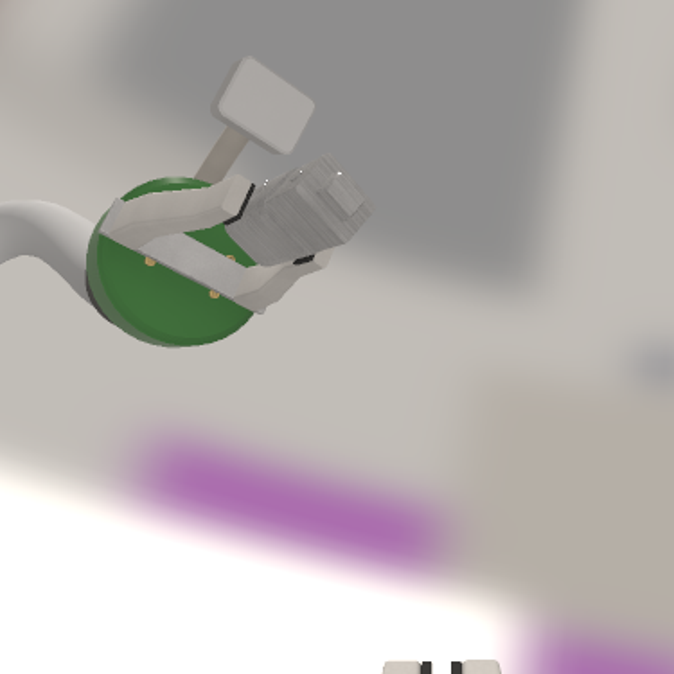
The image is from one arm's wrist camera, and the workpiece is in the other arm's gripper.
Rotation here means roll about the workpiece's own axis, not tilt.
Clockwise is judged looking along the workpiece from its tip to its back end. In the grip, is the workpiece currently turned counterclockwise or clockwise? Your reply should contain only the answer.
Clockwise
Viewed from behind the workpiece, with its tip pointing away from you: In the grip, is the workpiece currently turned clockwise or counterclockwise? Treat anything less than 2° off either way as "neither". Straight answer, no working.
Counterclockwise
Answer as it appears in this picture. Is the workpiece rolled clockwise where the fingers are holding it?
Yes
